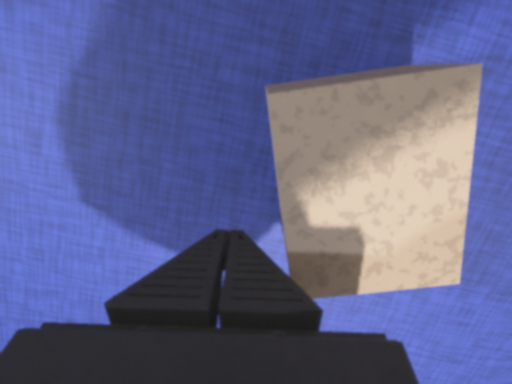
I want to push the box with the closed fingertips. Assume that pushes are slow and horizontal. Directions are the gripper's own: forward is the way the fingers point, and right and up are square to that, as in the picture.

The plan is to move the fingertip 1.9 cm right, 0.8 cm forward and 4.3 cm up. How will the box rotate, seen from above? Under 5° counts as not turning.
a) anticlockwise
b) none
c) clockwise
c
